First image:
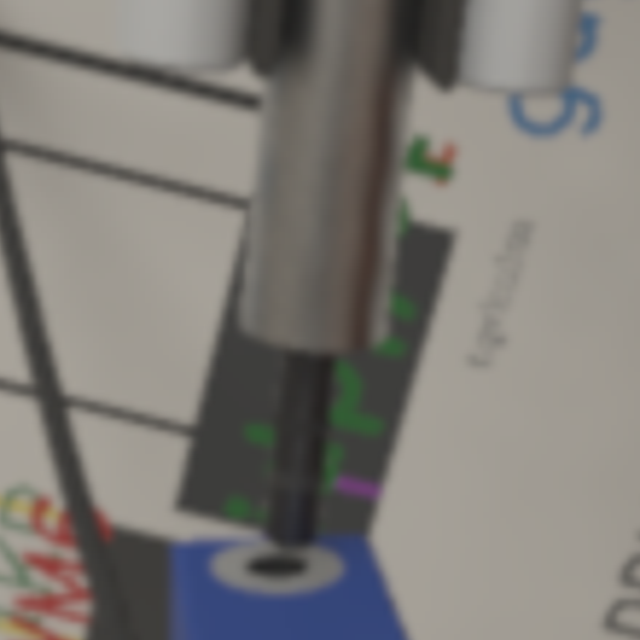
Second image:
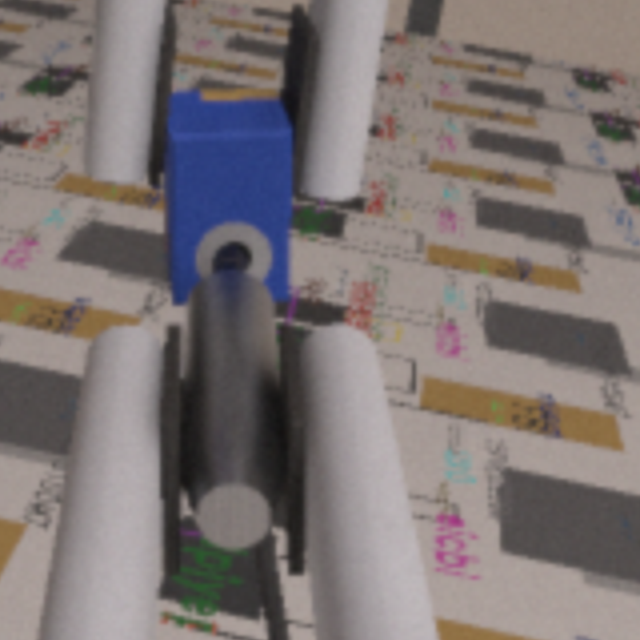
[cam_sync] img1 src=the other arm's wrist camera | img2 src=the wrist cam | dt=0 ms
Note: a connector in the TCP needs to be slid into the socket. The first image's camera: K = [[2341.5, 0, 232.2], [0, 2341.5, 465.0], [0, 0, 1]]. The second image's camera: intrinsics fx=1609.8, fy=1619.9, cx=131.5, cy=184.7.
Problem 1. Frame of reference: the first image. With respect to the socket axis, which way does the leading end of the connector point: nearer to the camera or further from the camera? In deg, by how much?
0°

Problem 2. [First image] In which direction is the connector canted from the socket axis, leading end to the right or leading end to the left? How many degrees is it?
5° left
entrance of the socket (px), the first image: [277, 566]
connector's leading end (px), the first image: [290, 543]
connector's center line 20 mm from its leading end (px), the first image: [322, 233]
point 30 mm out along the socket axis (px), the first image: [282, 94]
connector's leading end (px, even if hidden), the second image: [229, 257]
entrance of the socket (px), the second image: [233, 258]
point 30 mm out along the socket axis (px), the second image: [264, 384]
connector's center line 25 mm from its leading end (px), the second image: [230, 359]
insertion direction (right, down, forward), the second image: [-0.03, -0.34, 0.94]
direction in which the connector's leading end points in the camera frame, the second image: [0.05, -0.34, 0.94]
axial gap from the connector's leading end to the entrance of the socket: 2.0 mm
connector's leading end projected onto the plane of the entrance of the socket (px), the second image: [227, 250]
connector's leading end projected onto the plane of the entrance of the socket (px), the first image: [289, 572]
